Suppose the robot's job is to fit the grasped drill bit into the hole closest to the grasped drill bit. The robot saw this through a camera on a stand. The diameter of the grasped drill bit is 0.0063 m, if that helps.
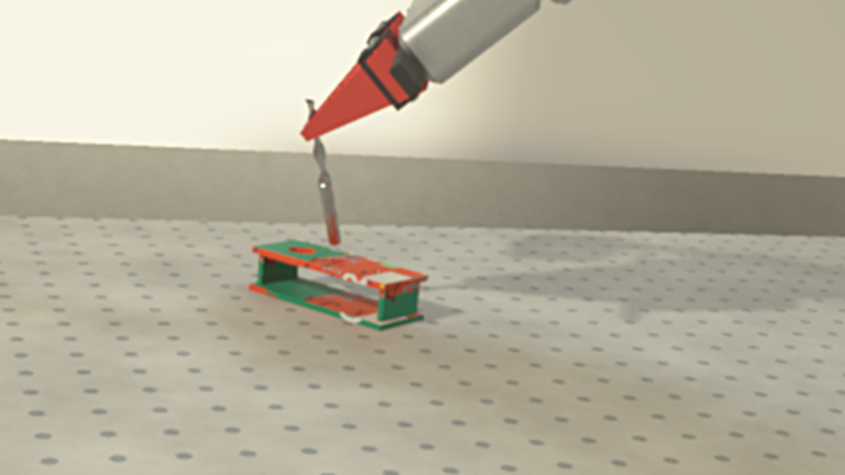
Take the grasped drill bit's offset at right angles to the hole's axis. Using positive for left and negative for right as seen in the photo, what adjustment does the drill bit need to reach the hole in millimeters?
-2.4 mm

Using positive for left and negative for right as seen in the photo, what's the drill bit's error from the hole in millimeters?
+2.4 mm

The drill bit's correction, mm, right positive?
2.4 mm

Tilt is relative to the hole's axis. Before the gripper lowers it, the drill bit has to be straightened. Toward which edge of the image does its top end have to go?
Right

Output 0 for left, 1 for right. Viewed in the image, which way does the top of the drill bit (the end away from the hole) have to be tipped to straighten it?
1

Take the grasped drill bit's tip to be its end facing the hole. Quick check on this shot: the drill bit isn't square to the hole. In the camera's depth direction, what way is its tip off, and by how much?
Away from the camera, 23°

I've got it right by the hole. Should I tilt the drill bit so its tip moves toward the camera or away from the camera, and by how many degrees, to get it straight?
Tip toward the camera, 23°
